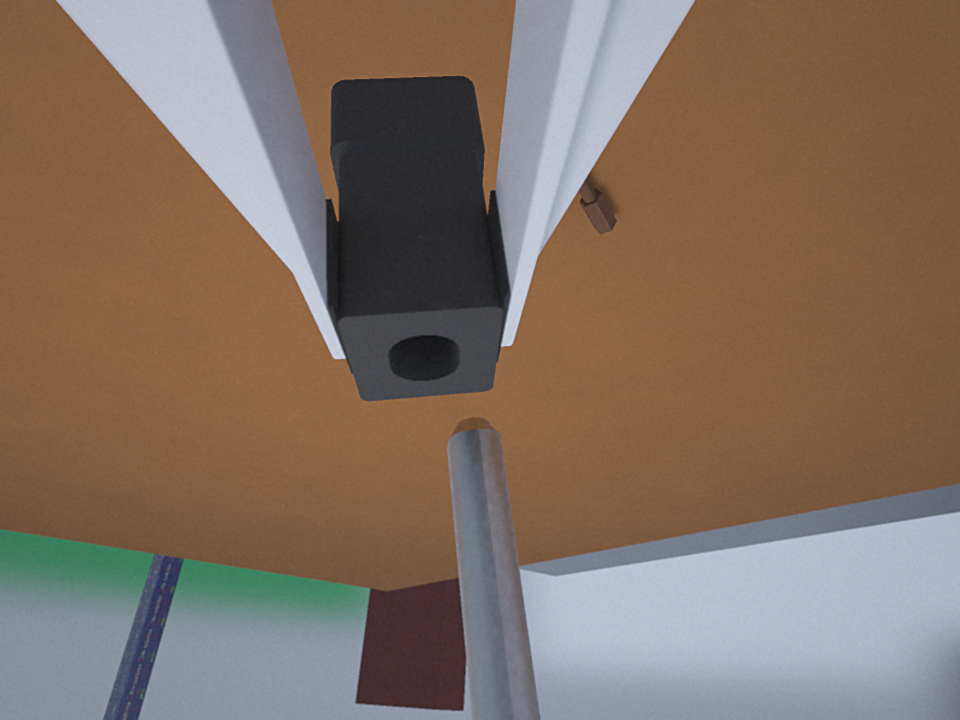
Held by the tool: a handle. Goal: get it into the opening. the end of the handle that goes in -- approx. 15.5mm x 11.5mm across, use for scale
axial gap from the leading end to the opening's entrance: 0 mm
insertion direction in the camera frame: [-0.11, -0.87, 0.48]
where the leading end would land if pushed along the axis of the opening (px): (471, 424)
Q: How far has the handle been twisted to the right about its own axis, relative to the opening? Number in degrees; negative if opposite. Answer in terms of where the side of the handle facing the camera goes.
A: 5.6
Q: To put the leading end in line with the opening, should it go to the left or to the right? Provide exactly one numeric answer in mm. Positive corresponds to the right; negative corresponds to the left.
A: -8
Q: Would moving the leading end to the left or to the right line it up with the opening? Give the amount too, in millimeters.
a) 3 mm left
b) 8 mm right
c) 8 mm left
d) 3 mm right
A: c
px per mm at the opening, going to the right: 5.6
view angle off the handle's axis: 67.2°
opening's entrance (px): (424, 359)
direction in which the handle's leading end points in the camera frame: [-0.11, -0.87, 0.48]
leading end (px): (471, 426)
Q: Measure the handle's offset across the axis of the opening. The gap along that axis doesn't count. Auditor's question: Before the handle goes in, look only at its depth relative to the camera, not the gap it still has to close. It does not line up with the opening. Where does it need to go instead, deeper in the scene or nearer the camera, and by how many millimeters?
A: Nearer the camera, 32 mm
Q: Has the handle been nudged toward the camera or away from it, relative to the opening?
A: Away from it
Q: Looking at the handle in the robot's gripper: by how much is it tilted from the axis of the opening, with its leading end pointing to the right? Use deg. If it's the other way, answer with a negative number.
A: 0.0
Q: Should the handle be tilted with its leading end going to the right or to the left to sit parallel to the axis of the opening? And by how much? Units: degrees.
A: 0.0°
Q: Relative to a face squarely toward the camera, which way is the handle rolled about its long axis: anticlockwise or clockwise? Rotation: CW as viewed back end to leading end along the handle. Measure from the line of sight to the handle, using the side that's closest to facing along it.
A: clockwise
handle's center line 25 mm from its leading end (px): (484, 538)
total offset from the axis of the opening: 33 mm
